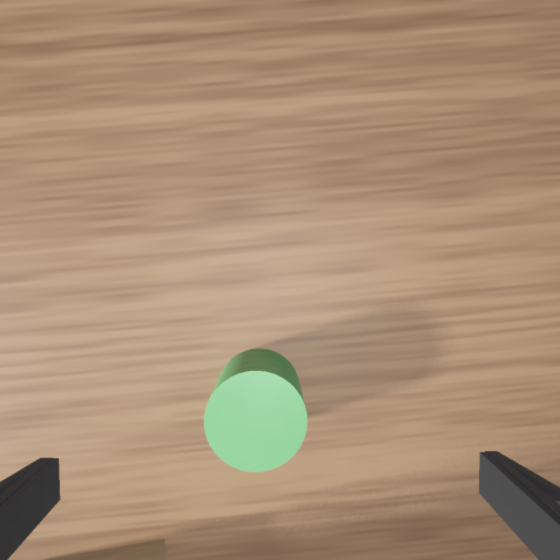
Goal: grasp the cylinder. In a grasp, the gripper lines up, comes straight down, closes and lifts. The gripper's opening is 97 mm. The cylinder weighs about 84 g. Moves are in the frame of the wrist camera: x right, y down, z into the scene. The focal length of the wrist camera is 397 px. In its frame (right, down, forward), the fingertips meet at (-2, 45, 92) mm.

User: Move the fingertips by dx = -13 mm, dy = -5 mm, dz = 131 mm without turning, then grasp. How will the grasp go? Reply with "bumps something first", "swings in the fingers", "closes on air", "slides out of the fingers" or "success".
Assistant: slides out of the fingers

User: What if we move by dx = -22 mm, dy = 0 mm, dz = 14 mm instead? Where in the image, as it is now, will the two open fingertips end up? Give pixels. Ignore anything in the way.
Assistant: (8, 451) and (371, 446)

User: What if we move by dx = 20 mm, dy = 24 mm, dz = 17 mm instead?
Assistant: (167, 534) and (517, 527)

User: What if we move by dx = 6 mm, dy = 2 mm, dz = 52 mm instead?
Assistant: (155, 411) and (422, 408)

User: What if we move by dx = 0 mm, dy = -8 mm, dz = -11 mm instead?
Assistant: (29, 465) and (505, 458)

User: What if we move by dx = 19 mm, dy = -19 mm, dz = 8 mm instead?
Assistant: (155, 387) and (540, 383)

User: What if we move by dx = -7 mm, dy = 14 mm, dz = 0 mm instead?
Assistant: (27, 539) and (446, 531)
